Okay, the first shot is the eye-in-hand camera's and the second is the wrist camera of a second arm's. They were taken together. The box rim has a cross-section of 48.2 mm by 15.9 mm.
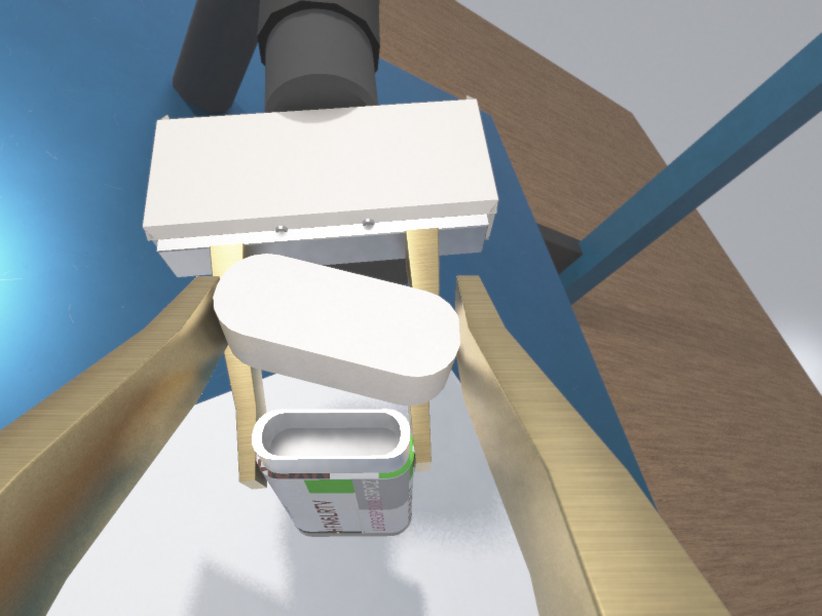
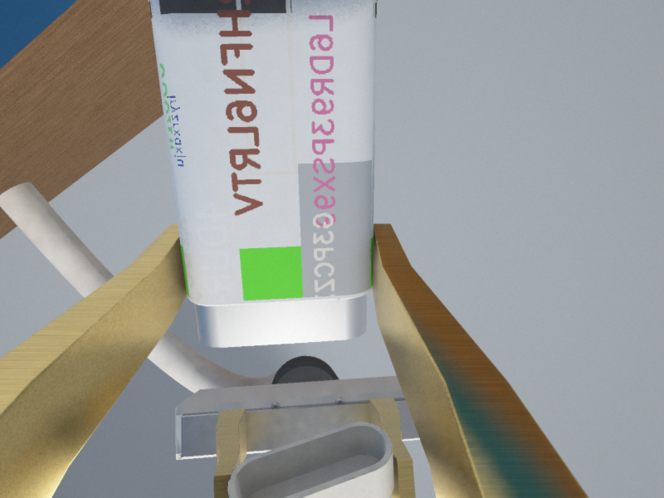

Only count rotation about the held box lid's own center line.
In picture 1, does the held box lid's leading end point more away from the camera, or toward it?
away
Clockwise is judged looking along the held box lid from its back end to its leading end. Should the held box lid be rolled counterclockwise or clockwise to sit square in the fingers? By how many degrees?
counterclockwise, 14°
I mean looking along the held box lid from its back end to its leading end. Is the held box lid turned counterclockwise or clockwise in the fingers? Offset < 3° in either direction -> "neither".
clockwise
